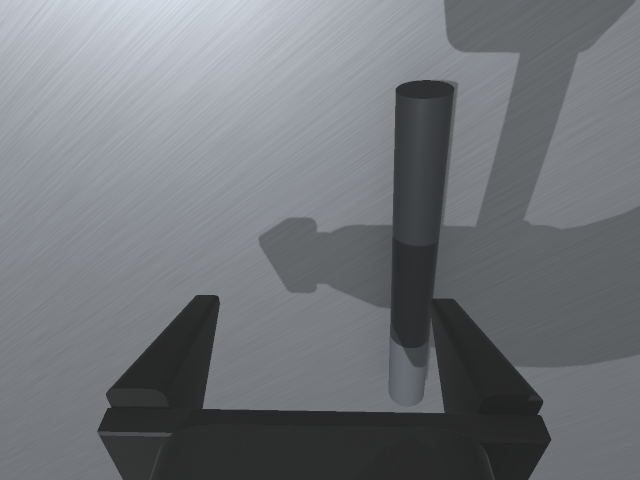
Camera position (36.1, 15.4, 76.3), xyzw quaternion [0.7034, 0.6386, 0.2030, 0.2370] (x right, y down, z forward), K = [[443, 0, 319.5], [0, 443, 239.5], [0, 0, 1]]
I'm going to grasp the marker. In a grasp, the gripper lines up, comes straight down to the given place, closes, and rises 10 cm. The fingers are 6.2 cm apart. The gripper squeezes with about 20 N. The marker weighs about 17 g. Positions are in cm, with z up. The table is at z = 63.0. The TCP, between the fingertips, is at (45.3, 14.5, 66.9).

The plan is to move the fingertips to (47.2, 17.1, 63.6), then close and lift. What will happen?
It's held firmly, and lifts cleanly.

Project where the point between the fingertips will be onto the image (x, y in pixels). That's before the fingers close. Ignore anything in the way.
(400, 270)

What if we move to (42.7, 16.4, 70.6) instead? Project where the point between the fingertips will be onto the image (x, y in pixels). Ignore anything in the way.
(410, 335)
